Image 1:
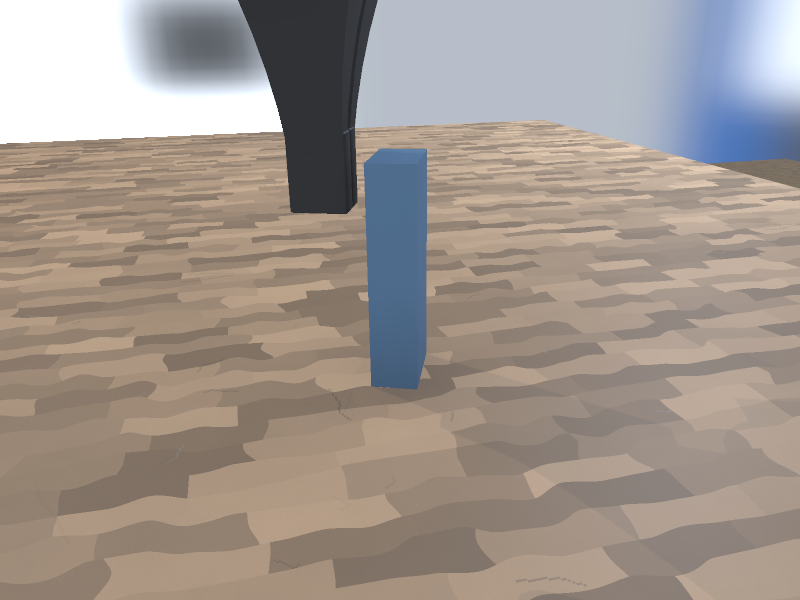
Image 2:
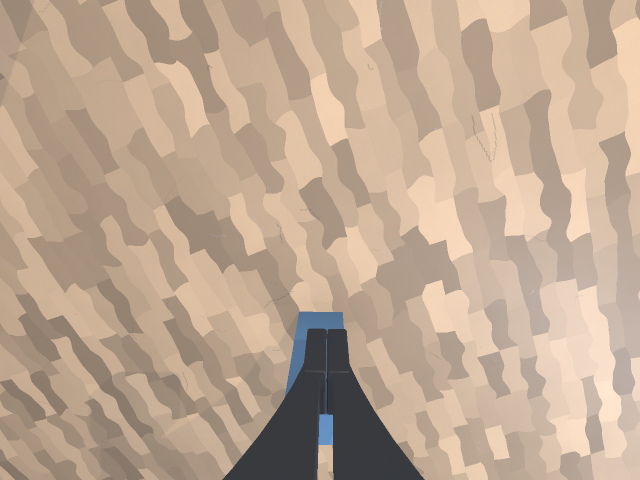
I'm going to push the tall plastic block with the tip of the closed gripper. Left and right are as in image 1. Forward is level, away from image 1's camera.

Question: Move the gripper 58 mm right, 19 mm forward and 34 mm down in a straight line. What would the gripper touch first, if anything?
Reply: The tall plastic block
